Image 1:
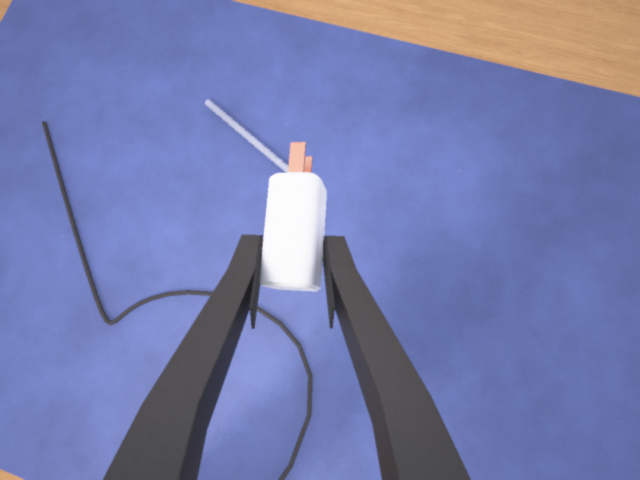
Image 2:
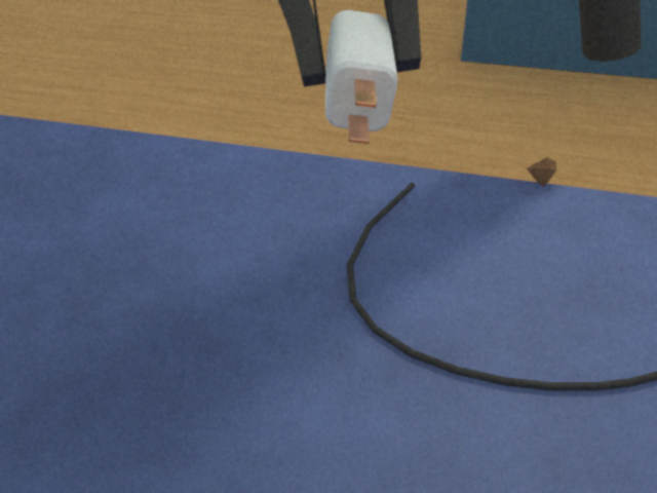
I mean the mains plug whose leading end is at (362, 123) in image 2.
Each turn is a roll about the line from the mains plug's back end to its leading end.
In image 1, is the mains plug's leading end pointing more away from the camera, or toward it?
Away

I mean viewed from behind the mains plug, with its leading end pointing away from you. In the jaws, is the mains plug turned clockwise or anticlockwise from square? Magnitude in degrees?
Anticlockwise, 16°
